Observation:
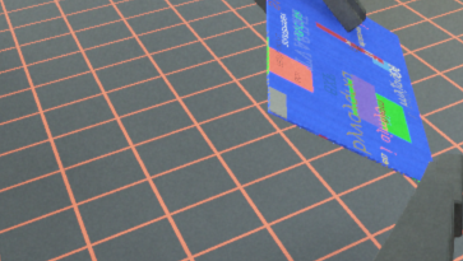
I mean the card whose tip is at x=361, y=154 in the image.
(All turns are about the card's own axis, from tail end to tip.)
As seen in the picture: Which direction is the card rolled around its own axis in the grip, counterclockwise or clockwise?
counterclockwise
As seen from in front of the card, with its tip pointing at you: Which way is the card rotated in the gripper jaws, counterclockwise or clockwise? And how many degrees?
counterclockwise, 17 degrees
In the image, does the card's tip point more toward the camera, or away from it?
toward
